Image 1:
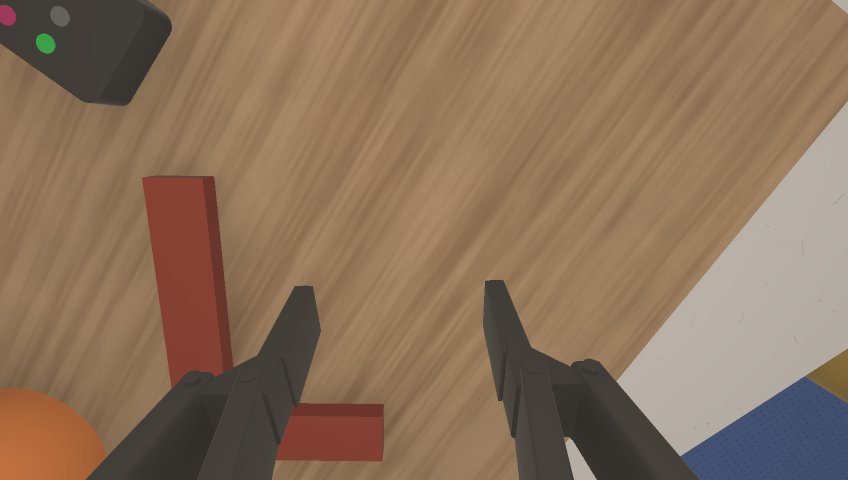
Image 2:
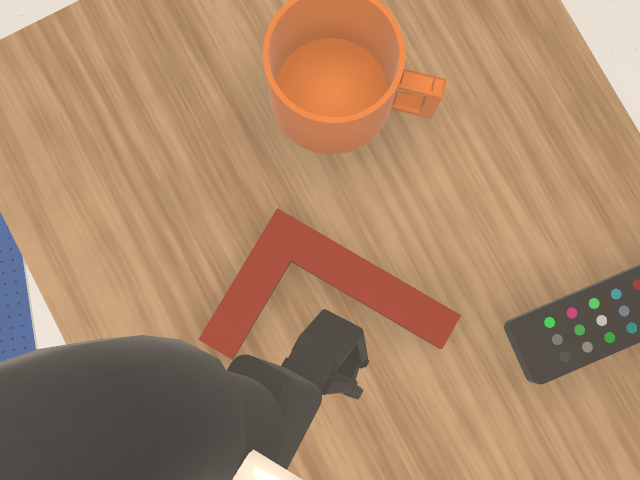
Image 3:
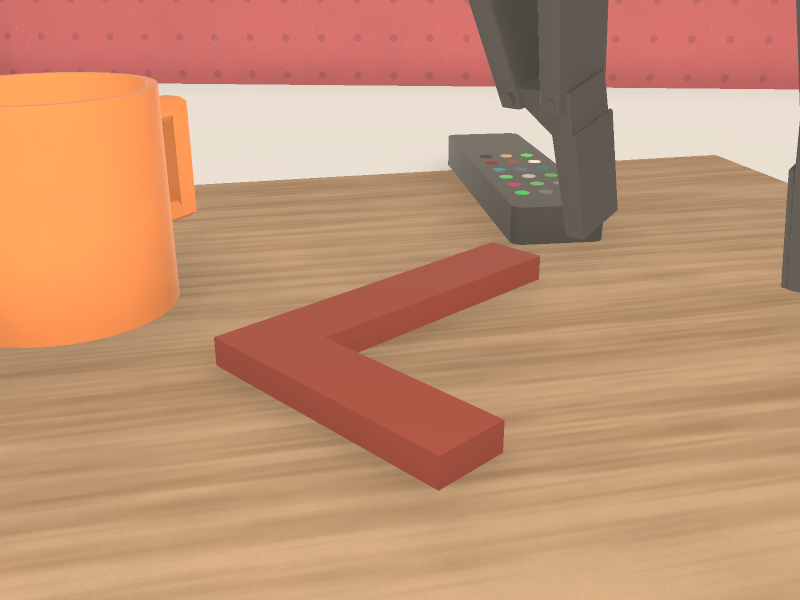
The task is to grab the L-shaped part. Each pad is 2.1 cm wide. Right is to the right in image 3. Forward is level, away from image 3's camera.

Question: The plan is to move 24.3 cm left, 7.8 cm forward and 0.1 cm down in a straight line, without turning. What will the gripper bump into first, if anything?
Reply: The mug
